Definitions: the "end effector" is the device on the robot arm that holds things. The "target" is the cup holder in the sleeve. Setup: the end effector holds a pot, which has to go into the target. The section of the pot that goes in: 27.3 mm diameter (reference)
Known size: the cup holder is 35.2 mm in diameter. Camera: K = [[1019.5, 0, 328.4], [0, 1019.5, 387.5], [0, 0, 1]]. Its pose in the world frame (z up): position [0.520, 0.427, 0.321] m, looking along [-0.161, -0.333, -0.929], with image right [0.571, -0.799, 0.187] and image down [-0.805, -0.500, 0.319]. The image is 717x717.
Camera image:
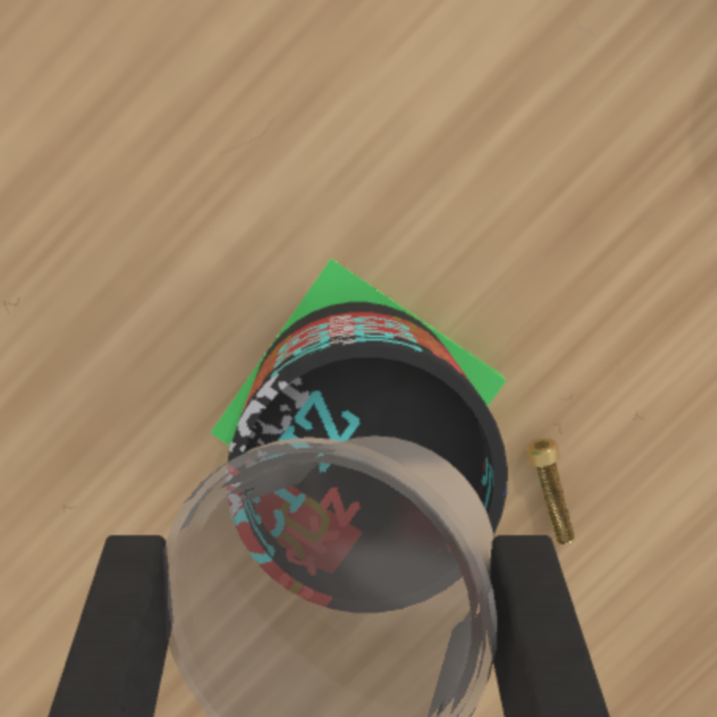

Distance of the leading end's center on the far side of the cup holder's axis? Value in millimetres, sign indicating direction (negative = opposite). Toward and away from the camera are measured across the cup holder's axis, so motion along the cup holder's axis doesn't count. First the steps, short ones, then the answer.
Leading end at [383, 546], cup holder at [367, 482]
Gap along the axis ≈ 18.8 mm
Pushed straight in, it lands at [376, 499]
Its miss has a component of 18.3 px to the far side
Scale that way ≈ 6.92 px/mm
Offset = 18.3 / 6.92 = 2.6 mm
=> +2.6
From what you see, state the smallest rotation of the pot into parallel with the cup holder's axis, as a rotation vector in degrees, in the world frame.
[17, 10, -2]
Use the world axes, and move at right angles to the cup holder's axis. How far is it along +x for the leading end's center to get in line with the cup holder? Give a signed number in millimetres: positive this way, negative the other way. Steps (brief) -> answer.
Move right ≈ -0.9 mm, along [0.68, -0.71, 0.17]
Move to the far side ≈ -2.6 mm, along [-0.73, -0.66, 0.15]
x: -0.9 × 0.68 + -2.6 × -0.73 = 1.3 mm
=> +1.3
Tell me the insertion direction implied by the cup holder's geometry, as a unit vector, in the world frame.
[0.00, -0.23, -0.97]
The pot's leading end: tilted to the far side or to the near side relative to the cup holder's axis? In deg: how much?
far side, 4°
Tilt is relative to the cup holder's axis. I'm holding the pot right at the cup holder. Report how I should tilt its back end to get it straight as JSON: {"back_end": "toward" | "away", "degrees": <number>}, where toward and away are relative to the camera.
{"back_end": "away", "degrees": 4}
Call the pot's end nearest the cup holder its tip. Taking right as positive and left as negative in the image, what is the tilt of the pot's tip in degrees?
20°
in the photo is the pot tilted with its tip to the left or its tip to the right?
right
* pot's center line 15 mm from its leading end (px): [341, 589]
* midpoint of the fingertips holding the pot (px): [328, 579]
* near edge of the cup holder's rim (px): [349, 358]
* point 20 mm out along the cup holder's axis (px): [373, 530]
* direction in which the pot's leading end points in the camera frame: [0.34, -0.16, 0.92]
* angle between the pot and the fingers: 26°
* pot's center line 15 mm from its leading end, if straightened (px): [390, 596]
